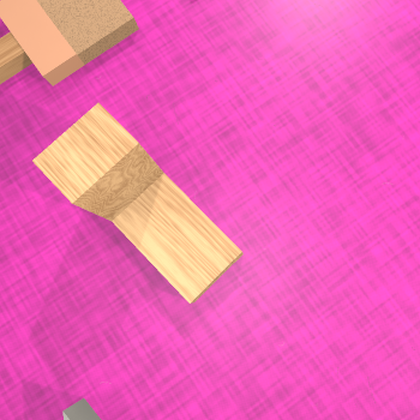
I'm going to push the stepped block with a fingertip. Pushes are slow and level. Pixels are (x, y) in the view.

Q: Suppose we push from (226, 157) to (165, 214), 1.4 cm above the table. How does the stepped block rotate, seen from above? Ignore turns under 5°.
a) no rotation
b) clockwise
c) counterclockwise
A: b
